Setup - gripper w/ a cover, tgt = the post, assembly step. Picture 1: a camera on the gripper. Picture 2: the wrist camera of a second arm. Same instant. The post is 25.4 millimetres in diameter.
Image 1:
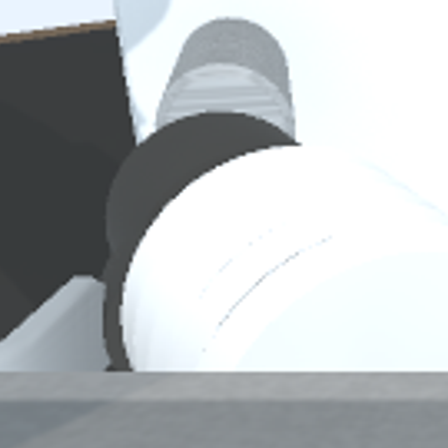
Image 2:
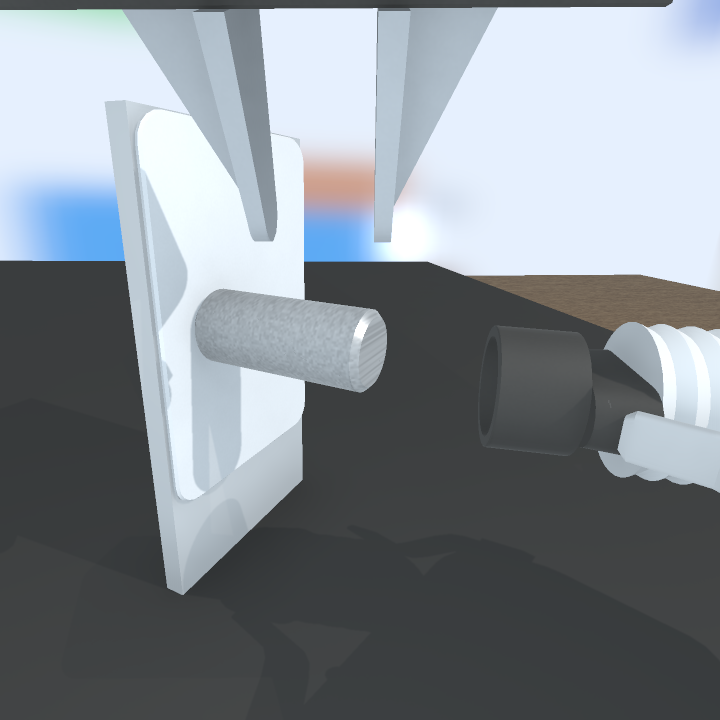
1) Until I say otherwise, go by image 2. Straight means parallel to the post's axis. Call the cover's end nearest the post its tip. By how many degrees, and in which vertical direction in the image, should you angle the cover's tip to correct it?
5° up
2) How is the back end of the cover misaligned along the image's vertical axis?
Tilted up
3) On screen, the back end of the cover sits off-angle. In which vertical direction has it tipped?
Up
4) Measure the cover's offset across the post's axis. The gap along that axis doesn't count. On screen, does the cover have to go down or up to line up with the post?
Up
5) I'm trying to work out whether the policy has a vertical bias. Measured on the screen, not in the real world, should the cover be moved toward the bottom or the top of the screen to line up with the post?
Top
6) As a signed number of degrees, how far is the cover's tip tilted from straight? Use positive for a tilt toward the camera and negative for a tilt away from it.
+16°
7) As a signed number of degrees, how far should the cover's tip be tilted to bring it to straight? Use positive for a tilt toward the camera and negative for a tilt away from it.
-16°
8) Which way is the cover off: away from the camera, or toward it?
away
